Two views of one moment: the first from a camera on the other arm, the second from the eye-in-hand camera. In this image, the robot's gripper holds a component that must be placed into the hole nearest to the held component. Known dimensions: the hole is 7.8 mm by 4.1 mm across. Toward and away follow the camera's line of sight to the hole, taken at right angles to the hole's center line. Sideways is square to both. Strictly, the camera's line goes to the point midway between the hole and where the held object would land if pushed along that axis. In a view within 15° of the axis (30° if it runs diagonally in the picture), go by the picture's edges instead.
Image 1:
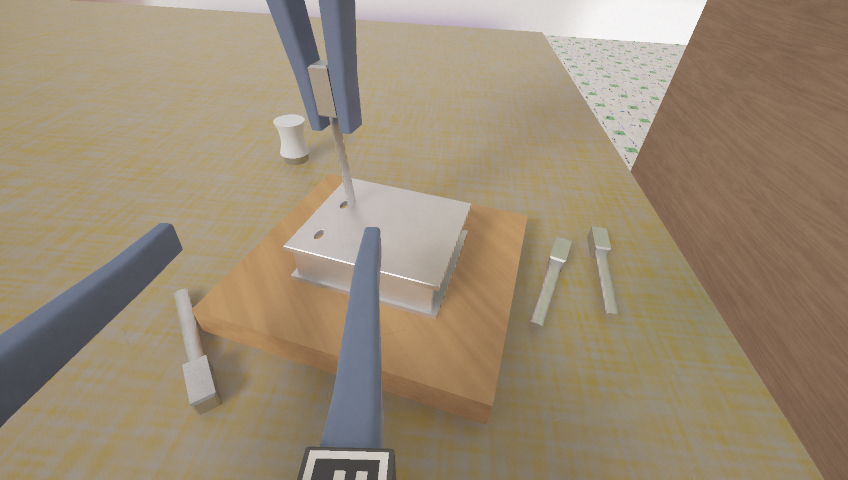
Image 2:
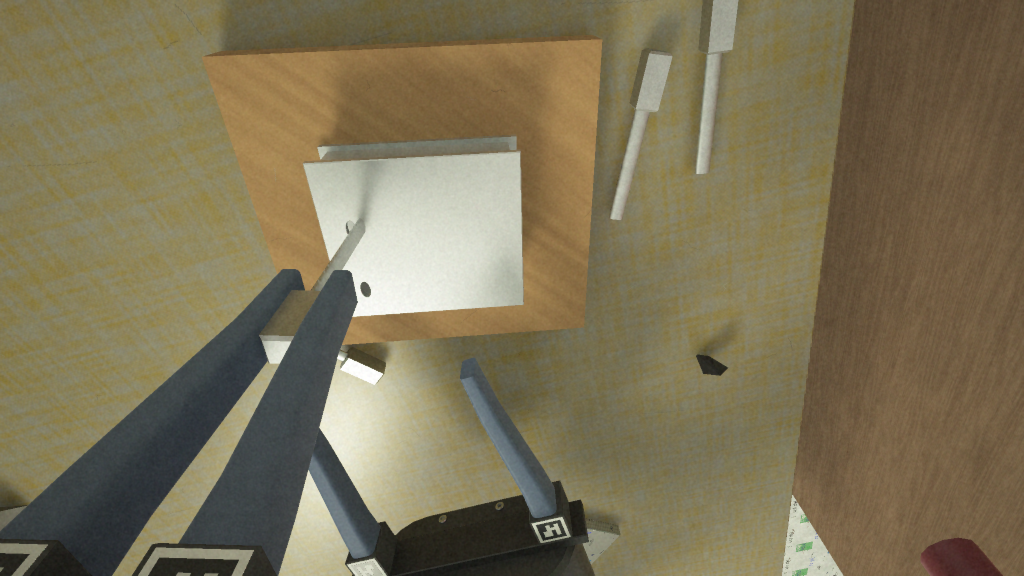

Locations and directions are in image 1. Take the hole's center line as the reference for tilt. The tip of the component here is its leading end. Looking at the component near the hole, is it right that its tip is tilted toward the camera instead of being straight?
Yes

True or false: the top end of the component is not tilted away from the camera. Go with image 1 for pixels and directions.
False

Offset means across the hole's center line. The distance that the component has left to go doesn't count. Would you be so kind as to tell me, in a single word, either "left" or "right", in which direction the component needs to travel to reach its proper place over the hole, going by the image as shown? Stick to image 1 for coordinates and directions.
left

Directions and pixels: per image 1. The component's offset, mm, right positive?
4.4 mm

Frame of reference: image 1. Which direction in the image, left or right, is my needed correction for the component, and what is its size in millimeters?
Left, 4.4 mm

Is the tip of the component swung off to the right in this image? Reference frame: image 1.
Yes.

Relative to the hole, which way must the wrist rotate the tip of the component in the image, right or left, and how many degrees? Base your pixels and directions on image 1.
Left, 5.2 degrees

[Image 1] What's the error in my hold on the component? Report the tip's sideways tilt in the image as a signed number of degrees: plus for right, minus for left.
5.2°
